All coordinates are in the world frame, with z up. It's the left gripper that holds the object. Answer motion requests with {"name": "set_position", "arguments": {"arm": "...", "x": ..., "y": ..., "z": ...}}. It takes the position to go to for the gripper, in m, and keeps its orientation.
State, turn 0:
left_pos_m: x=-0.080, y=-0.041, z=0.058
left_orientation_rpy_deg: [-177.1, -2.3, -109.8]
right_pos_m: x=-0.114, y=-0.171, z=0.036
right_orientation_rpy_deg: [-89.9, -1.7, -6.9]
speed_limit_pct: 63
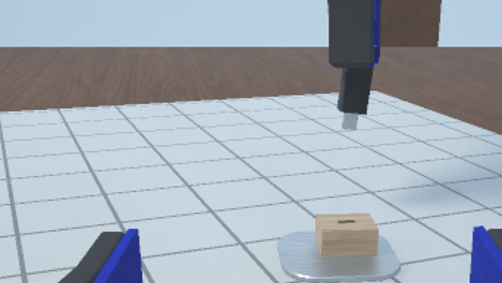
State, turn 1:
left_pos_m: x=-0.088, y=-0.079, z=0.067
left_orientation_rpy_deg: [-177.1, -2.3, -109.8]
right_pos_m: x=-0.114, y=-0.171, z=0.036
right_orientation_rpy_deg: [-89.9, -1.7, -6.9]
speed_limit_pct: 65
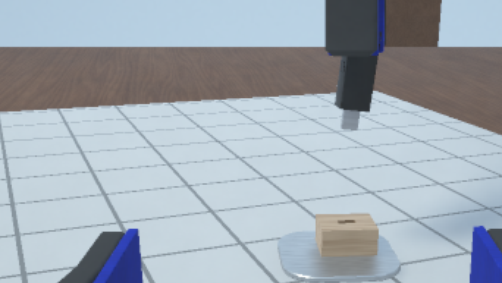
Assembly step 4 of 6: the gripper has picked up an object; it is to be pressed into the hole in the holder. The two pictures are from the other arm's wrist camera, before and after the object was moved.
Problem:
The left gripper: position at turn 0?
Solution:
x=-0.080, y=-0.041, z=0.058
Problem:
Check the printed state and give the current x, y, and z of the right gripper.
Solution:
x=-0.114, y=-0.171, z=0.036
